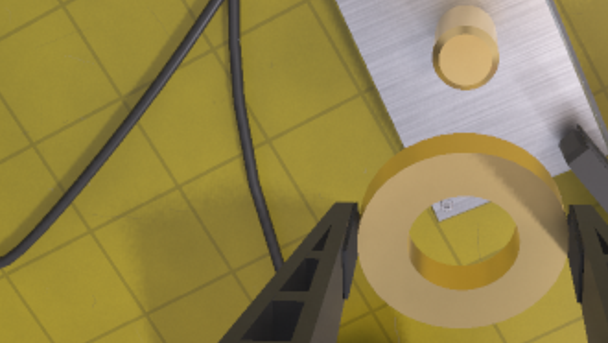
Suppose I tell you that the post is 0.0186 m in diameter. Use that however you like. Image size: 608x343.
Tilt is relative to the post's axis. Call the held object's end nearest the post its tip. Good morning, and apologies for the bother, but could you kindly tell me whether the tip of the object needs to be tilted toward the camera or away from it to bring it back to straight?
Away

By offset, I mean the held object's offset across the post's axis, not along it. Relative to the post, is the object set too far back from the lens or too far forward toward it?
Too far back from the lens, 5 mm.

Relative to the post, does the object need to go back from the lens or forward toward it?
Forward toward the lens, 5 mm.
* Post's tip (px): (465, 60)
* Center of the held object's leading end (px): (461, 221)
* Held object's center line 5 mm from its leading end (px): (463, 237)
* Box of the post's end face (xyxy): [439, 34, 492, 85]
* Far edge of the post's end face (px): (465, 85)
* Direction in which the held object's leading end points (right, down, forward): [-0.03, -0.39, 0.92]
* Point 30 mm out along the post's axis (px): (465, 94)
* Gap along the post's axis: 89 mm
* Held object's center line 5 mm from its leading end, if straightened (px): (461, 233)
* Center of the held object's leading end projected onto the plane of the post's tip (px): (463, 78)
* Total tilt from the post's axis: 10°
